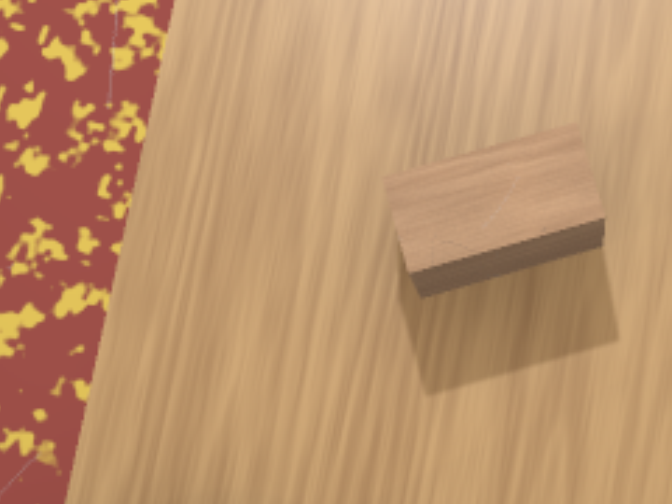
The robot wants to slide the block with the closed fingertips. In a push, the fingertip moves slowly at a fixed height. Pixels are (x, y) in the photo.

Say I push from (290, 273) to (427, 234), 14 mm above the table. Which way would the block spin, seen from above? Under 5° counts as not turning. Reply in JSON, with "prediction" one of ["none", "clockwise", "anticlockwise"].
{"prediction": "none"}
